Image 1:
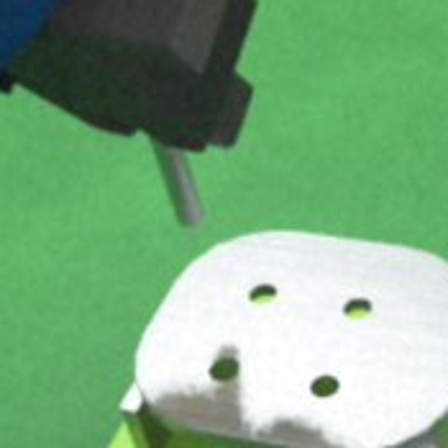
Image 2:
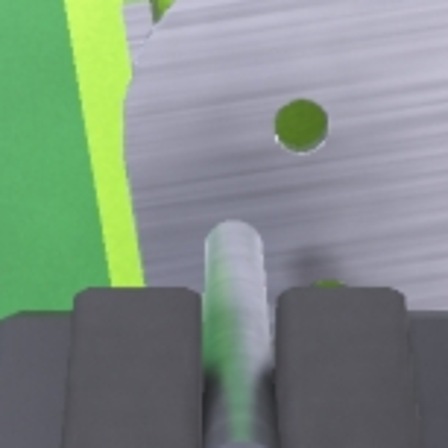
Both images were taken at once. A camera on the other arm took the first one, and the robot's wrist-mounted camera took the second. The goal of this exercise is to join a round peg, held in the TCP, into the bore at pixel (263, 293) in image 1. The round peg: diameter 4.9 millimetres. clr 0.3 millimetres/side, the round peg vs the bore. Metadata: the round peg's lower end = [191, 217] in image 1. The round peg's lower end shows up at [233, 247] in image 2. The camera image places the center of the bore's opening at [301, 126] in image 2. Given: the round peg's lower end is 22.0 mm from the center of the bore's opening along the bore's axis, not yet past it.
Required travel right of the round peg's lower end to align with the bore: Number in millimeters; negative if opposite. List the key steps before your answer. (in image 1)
Tip at [191, 217], bore at [263, 293]
Gap along the axis ≈ 22.0 mm
Pushed straight in, it lands at [213, 305]
Its miss has a component of 50.9 px left
Scale that way ≈ 5.37 px/mm
Offset = 50.9 / 5.37 = 9.5 mm
=> +9.5

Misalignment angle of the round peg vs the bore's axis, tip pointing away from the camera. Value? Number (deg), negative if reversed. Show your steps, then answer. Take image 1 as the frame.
Tip at [191, 217]
10 mm back along its center line: [177, 175]
If it were straight, that would be at [179, 172]
The difference has a component of 1.9 px closer to the camera
At about 3.52 px/mm, that's 1.9 / 3.52 = 0.5 mm
Its back end leans asin(0.5 / 10) = 3° that way, so its tip points farther from the camera
=> +3

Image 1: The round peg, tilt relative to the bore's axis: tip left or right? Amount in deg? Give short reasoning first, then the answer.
Tip at [191, 217]
10 mm back along its center line: [177, 175]
If it were straight, that would be at [179, 172]
The difference has a component of 3.2 px left
At about 6.0 px/mm, that's 3.2 / 6.0 = 0.5 mm
Its back end leans asin(0.5 / 10) = 3° that way, so its tip points right
=> right, 3°

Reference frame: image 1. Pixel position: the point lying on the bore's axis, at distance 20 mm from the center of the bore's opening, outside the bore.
[246, 213]

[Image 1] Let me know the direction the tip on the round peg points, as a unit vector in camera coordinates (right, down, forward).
[0.10, 0.74, 0.66]

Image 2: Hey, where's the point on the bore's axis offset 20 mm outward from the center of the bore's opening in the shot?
[316, 173]

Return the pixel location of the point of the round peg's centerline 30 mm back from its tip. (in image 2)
[239, 413]

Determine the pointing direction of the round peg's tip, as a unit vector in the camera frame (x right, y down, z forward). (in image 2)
[0.00, -0.17, 0.99]

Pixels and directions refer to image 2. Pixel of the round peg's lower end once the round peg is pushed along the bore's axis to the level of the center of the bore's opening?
[229, 185]
